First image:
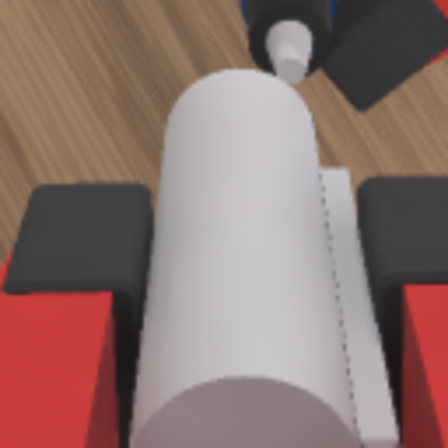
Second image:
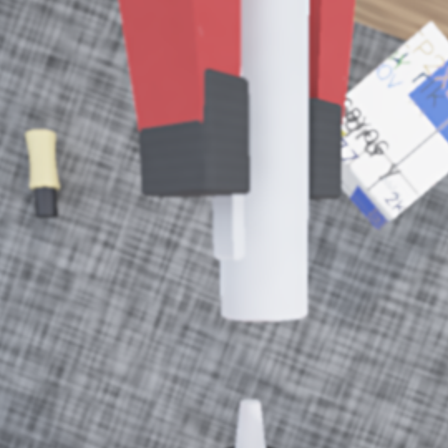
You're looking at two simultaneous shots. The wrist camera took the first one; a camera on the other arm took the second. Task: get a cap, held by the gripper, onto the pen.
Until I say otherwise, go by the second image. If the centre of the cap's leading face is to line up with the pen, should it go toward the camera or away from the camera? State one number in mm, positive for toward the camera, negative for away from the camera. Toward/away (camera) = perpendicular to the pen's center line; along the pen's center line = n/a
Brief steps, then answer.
The second image: leading end at (264, 315), pen at (250, 401)
The first image: leading end at (240, 136), pen at (290, 71)
Let g be the gap along the axis, d the offset away from the second image's camera, and s the offset to the right in the second image
s ≈ 2.3 mm
In the second image it looks 14.9 mm out along the axis: 0.97 g + 0.25 d = 14.9
In the first image it looks -5.2 mm across the axis (right is positive): -0.82 d - 0.58 s = -5.2
Solving: g = 14.1 mm, d = 4.7 mm
Answer: 4.7
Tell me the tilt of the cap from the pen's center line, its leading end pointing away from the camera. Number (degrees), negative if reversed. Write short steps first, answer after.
Leading end at (264, 315)
30 mm back along its center line: (262, 131)
If it were straight, that would be at (264, 132)
The difference has a component of 0.7 px toward the camera
At about 1.04 px/mm, that's 0.7 / 1.04 = 0.7 mm
Its tail end leans asin(0.7 / 30) = 1° that way, so its leading end points away from the camera
Answer: 1
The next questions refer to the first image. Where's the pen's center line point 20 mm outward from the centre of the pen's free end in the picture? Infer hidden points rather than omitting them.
(294, 153)
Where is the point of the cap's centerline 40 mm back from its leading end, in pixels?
(243, 385)
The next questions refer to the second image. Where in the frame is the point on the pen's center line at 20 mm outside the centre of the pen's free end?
(250, 282)
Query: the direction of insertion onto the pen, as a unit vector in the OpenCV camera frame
[0.00, 0.98, 0.18]
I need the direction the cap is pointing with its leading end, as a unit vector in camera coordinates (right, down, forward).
[0.02, 0.98, 0.20]
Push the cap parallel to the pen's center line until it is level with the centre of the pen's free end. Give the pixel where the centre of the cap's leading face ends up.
(263, 395)
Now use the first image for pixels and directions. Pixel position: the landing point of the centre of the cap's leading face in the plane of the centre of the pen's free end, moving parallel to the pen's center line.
(242, 81)
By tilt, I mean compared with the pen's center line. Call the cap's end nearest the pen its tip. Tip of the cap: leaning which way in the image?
Left
